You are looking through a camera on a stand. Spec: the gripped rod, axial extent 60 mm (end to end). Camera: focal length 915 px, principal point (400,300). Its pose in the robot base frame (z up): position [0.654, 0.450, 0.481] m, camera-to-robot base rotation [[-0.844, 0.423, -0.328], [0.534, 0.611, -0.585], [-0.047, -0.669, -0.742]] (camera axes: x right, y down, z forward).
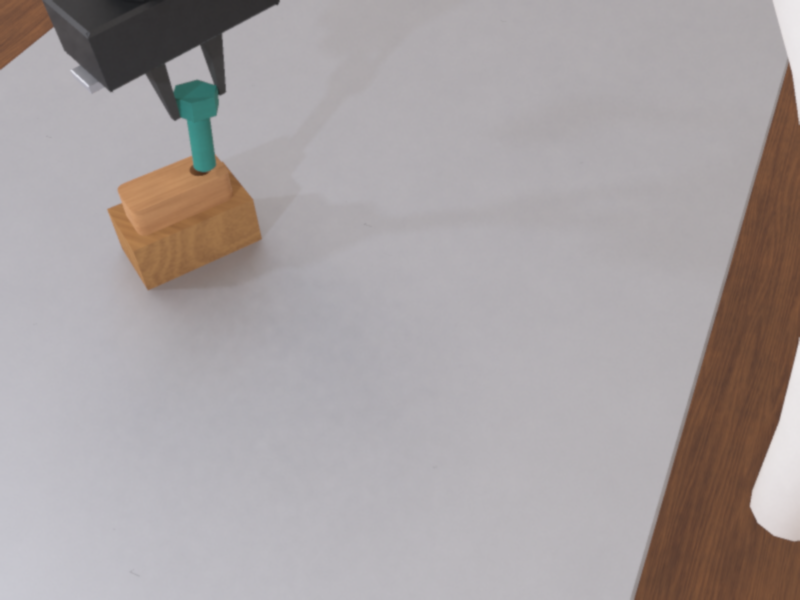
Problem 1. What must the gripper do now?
Tilt the gripped rod's top 6 degrees left and 4 degrees closer to the camera, pivoting on its tip. Shift the gripped rod 0.33 cm left and 0.70 cm farther from the camera. Then push it straight in.

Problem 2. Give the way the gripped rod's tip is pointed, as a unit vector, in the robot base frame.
[0.11, 0.03, -0.99]

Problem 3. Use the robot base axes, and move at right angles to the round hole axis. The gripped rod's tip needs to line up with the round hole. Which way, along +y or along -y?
-y

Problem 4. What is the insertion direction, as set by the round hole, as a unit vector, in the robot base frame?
[0.00, 0.00, -1.00]

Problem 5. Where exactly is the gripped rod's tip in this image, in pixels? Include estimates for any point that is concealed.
(205,166)

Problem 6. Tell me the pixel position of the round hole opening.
(200,168)

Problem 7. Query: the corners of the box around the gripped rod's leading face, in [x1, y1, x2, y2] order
[195, 160, 215, 171]

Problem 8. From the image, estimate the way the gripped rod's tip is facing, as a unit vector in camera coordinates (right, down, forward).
[-0.03, 0.73, 0.68]

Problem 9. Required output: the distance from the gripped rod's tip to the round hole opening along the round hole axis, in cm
0.68 cm

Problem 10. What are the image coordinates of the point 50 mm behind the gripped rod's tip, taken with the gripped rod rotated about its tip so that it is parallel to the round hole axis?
(189,107)

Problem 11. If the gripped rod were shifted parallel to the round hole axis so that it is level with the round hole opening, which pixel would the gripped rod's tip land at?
(207,173)

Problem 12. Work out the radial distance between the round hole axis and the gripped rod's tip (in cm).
0.77 cm
